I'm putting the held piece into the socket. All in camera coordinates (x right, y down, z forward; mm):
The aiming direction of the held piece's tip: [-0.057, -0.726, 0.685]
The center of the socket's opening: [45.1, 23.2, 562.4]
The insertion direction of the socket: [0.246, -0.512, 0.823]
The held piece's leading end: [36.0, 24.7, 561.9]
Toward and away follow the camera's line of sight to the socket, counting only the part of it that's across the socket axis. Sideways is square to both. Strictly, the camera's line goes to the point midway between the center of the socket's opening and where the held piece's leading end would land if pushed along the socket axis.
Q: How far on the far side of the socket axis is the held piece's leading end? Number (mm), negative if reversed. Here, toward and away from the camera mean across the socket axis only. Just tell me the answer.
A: 3
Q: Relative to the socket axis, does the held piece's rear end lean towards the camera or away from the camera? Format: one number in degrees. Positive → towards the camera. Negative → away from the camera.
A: -11
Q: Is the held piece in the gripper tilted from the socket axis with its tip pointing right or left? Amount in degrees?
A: 20° left
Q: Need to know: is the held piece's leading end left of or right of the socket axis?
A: Left
